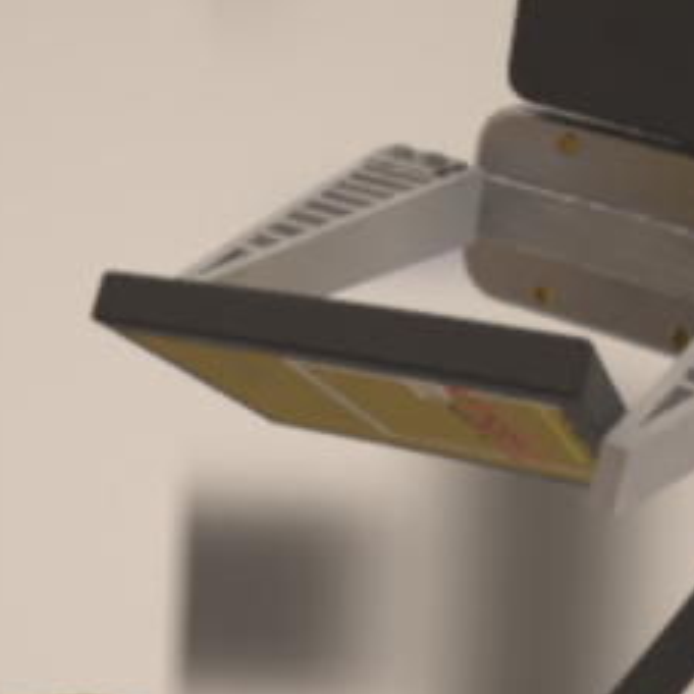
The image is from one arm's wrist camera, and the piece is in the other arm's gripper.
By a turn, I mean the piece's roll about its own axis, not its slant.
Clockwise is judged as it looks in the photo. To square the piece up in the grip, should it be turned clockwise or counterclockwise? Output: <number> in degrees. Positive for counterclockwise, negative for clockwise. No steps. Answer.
-8

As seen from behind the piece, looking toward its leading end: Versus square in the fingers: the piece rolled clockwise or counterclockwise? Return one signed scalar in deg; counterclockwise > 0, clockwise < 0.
-8
